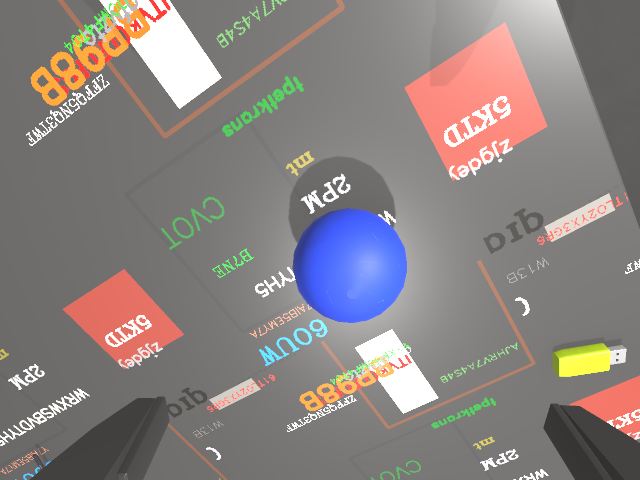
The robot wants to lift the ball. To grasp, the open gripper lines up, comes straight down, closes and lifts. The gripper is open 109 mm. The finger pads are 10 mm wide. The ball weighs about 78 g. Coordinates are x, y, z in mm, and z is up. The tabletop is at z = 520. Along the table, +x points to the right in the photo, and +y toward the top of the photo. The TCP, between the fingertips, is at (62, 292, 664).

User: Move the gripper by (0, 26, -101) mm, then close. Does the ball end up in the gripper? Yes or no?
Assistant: No
